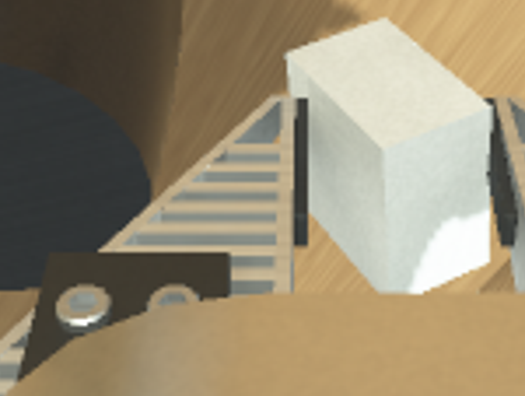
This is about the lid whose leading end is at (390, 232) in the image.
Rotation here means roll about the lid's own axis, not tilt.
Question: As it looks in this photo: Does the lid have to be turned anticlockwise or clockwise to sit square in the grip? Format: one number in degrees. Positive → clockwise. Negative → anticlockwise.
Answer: +28
